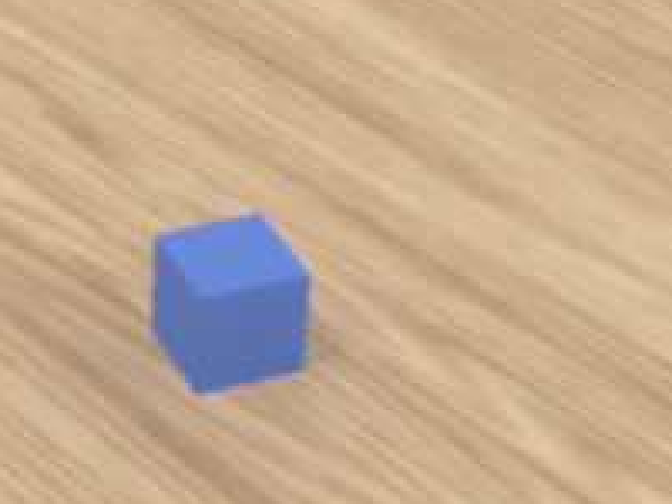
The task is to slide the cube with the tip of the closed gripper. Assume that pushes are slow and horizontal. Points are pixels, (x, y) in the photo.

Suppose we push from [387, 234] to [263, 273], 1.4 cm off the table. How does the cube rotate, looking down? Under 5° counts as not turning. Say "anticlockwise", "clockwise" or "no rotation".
no rotation

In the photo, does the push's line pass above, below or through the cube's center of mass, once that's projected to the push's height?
Through it
